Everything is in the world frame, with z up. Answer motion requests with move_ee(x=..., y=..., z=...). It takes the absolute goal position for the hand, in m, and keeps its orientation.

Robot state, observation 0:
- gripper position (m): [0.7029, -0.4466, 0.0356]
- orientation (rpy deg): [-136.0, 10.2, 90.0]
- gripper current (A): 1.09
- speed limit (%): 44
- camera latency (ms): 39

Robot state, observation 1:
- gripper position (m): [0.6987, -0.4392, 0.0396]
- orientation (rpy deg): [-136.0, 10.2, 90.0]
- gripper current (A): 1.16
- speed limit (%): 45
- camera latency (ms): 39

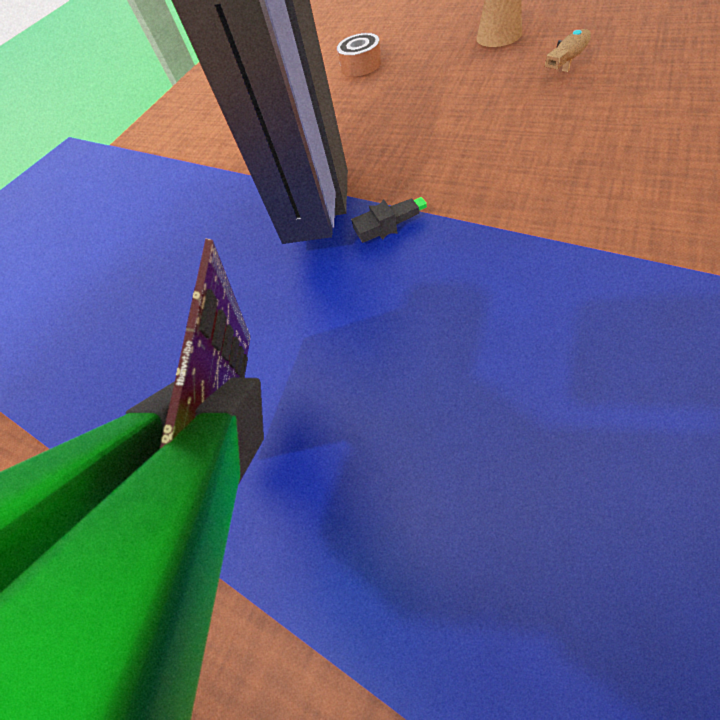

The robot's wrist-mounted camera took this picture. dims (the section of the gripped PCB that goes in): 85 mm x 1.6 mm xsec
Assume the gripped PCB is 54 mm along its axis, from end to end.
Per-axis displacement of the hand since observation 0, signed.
[-0.0042, 0.0074, 0.0040]

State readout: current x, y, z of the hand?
[0.6987, -0.4392, 0.0396]
